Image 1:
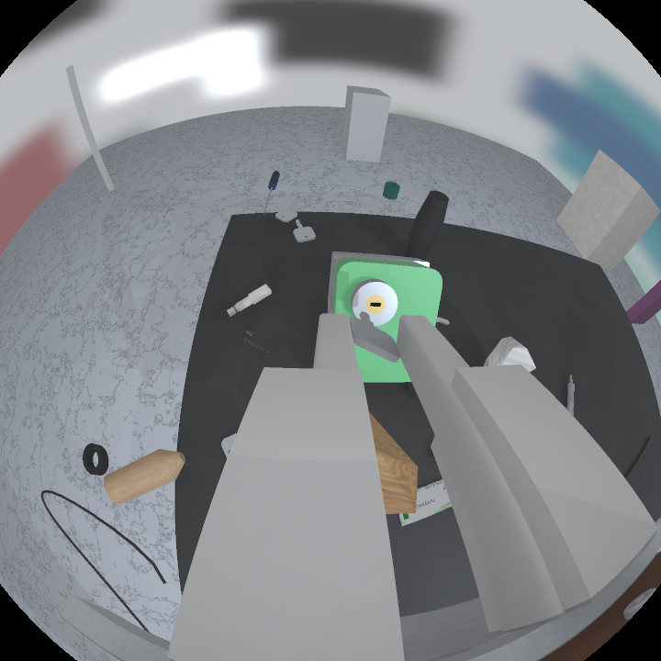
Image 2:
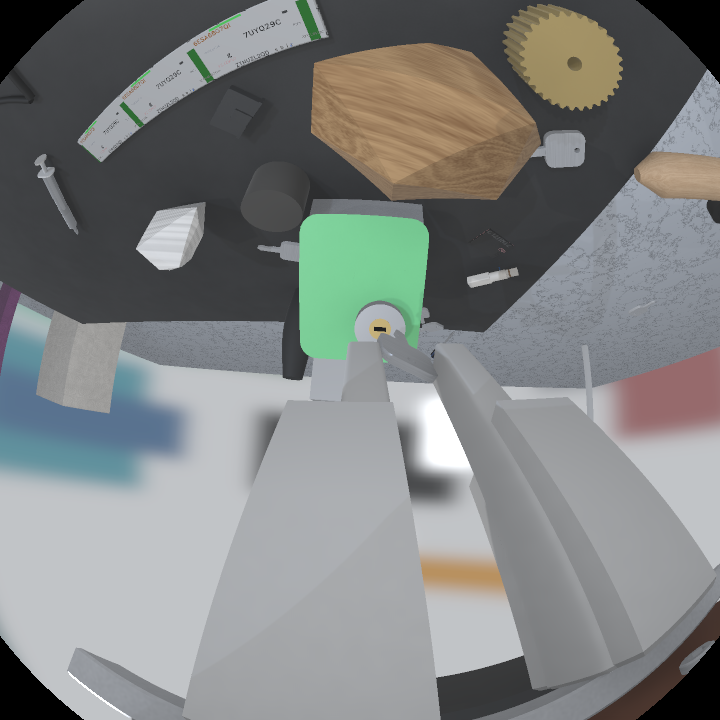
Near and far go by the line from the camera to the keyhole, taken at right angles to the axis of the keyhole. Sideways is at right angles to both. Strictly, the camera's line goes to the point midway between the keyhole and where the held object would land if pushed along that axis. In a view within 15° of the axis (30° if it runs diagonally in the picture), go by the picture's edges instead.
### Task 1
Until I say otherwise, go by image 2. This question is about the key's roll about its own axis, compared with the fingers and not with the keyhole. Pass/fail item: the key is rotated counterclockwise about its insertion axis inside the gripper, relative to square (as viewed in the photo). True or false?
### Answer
False
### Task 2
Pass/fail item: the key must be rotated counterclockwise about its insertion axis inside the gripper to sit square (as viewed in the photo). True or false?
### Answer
True
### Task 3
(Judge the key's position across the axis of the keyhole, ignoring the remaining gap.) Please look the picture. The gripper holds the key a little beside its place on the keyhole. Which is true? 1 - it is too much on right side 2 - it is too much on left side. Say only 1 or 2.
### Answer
1
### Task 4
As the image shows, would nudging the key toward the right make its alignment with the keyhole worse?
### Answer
Yes
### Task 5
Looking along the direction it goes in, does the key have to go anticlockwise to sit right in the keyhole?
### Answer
Yes
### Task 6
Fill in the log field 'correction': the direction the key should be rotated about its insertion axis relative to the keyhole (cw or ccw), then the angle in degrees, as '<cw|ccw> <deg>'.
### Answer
ccw 24
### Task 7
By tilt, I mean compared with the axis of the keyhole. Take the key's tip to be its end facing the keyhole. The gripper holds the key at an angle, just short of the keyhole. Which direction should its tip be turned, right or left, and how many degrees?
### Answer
Right, 2 degrees
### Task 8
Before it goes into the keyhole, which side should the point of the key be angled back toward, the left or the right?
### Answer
It should be angled back toward the right.
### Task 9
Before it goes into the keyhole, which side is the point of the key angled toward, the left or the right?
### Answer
It's angled toward the left.
